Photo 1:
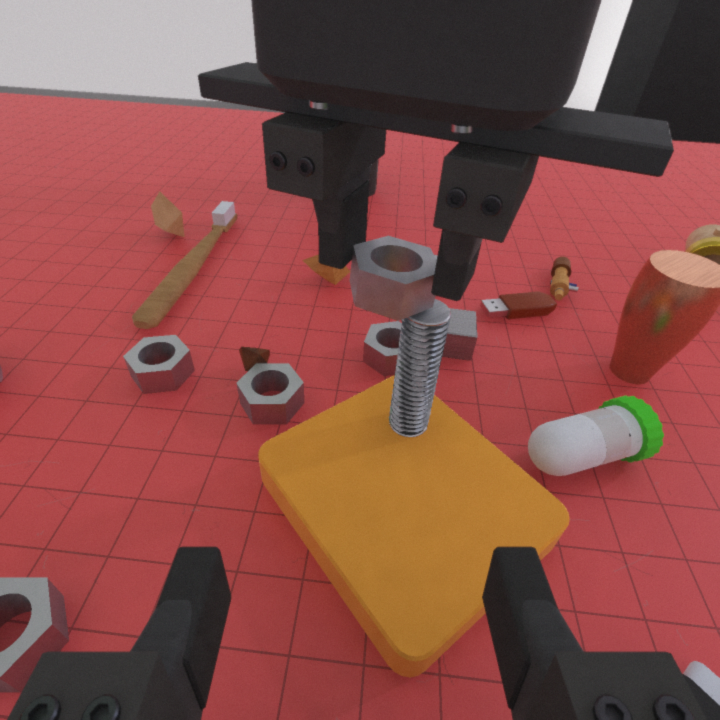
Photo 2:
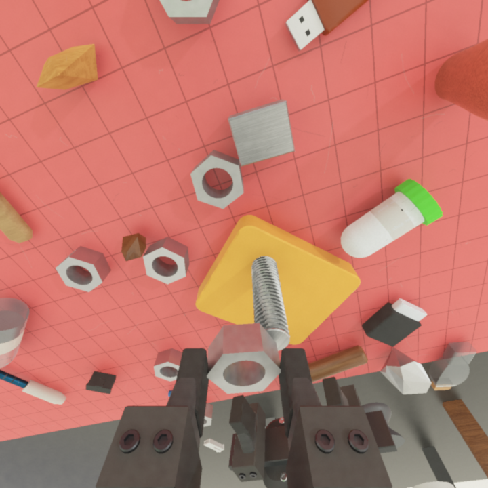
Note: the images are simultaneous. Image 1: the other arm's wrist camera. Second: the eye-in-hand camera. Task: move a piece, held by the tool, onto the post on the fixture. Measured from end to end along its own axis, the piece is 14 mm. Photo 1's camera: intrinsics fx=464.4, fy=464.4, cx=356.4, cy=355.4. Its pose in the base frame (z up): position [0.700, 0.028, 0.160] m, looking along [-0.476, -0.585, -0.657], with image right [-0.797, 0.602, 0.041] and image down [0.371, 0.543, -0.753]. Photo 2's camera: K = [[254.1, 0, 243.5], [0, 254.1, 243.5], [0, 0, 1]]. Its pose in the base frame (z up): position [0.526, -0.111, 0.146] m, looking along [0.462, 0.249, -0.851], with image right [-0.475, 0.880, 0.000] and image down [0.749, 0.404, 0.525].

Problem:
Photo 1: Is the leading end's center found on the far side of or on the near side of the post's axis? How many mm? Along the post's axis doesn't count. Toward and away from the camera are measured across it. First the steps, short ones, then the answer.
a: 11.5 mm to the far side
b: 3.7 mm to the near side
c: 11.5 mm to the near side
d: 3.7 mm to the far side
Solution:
Photo 1: leading end at (390, 294), post at (427, 309)
Photo 2: leading end at (242, 344), post at (272, 341)
Let g be the gap along the axis, d the offset away from photo 1's camera, and s the offset to the right in photo 1
s ≈ -12.8 mm
In photo 1 it looks 3.1 mm out along the axis: 0.82 g + 0.57 d + 0.03 s = 3.1
In photo 2 it looks 0.1 mm out along the axis: 0.8 g - 0.6 d - 0.08 s = 0.1
Solving: g = 1.6 mm, d = 3.7 mm
Answer: d

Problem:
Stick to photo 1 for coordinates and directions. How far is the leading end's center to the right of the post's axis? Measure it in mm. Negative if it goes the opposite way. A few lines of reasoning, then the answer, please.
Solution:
Leading end at (390, 294), post at (427, 309)
Gap along the axis ≈ 1.7 mm
Pushed straight on, it lands at (389, 298)
Its miss has a component of 39.0 px left
Scale that way ≈ 3.05 px/mm
Offset = 39.0 / 3.05 = 12.8 mm
Answer: -12.8
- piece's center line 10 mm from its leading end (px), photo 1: (394, 268)
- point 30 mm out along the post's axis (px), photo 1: (442, 223)
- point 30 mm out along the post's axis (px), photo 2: (281, 416)
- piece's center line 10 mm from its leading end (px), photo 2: (243, 365)
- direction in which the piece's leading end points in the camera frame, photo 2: [-0.06, -0.50, 0.86]
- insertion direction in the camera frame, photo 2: [0.00, -0.52, 0.85]
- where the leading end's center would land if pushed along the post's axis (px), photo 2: (242, 341)

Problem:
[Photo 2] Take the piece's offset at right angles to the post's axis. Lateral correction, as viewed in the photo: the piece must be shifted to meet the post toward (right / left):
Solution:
Right
